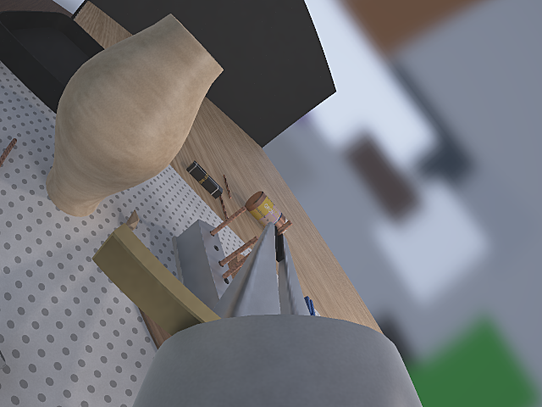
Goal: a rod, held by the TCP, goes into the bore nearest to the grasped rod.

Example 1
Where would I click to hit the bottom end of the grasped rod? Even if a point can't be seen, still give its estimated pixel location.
[223, 277]

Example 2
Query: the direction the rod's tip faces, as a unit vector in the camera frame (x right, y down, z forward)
[-0.75, 0.65, 0.15]

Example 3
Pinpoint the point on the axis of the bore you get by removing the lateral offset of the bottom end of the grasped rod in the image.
[226, 280]

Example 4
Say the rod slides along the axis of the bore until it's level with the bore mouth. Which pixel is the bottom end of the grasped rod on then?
[223, 277]

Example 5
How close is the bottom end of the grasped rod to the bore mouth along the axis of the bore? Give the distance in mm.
0.2 mm

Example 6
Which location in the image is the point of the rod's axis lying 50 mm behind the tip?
[270, 238]

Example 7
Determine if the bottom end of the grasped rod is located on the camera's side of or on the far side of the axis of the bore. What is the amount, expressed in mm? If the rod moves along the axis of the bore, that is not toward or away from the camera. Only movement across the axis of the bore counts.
camera's side, 1.6 mm

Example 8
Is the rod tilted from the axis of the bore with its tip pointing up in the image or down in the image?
down

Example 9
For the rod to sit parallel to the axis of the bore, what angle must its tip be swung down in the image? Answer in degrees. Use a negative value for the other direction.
-4.3
